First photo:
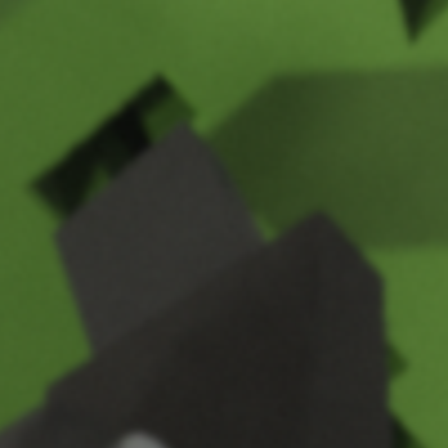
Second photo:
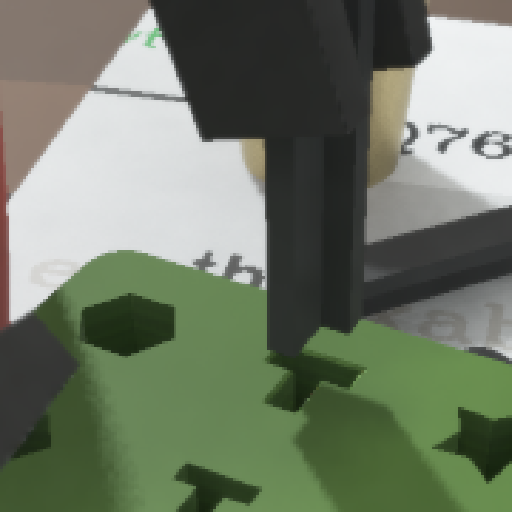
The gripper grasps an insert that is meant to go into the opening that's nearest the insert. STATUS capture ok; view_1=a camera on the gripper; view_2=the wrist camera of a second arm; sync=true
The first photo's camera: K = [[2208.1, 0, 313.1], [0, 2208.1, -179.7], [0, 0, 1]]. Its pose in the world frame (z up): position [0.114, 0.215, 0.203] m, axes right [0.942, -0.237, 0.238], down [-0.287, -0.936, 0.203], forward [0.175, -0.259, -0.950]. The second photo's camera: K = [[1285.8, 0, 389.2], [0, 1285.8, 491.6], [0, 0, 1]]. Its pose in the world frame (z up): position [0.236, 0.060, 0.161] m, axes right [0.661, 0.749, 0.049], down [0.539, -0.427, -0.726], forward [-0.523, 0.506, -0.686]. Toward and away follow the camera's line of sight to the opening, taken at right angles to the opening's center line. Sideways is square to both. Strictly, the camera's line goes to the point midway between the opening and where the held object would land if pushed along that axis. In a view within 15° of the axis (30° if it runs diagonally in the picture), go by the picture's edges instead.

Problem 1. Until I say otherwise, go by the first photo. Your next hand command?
It's lined up and straight, so guide it straight in.
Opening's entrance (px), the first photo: [151, 189]
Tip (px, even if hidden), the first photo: [171, 231]
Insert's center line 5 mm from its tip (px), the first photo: [183, 258]
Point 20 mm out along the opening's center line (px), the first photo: [202, 298]
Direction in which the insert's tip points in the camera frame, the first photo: [-0.24, -0.20, 0.95]
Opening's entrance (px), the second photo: [301, 380]
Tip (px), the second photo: [302, 333]
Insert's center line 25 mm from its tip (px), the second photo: [302, 169]
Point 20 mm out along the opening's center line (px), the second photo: [302, 260]
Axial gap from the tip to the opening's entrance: 8.2 mm
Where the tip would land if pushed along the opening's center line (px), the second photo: [301, 380]
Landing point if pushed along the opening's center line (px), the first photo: [151, 189]
